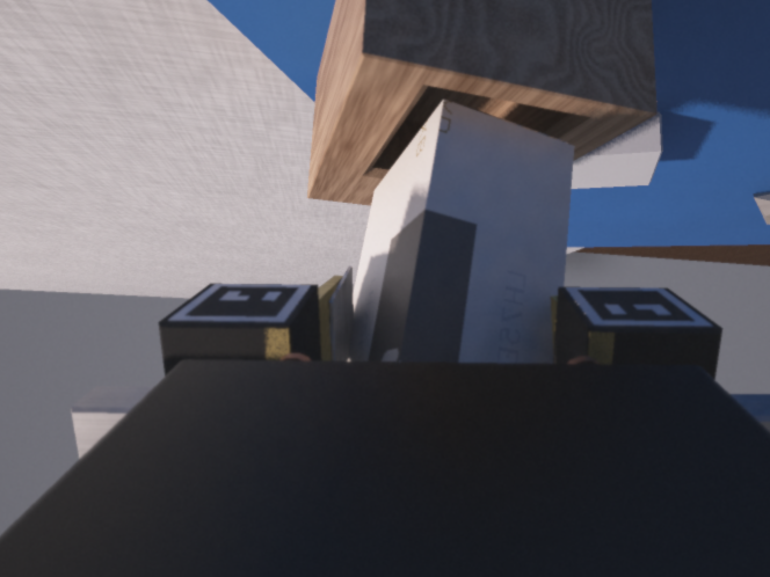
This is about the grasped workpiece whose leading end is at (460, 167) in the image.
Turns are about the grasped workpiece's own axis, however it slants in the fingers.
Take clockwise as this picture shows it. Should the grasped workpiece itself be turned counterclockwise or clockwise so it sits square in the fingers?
counterclockwise

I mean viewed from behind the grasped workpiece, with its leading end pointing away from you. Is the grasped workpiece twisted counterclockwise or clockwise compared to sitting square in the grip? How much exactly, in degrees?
clockwise, 21 degrees
